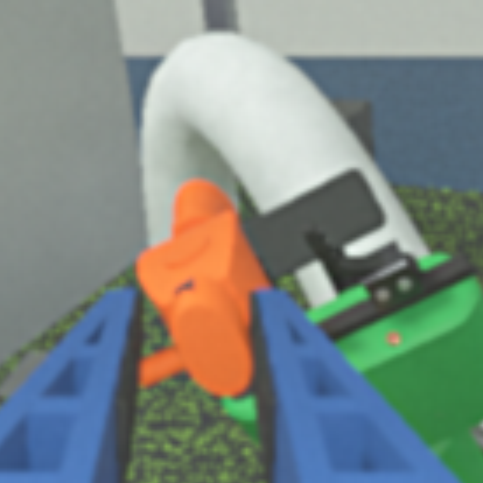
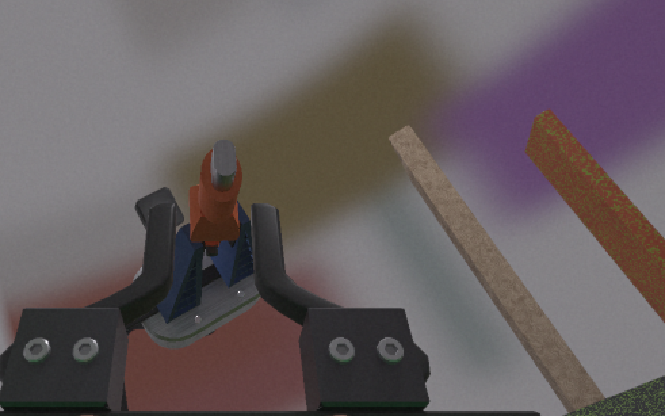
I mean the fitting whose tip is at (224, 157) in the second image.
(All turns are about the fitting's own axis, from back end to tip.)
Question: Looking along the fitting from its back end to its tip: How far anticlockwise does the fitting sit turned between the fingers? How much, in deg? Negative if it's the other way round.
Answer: +27
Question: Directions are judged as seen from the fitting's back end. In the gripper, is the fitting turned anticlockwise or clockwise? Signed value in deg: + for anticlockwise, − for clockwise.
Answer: +27
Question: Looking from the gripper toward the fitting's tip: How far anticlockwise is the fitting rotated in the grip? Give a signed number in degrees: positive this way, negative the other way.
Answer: +27
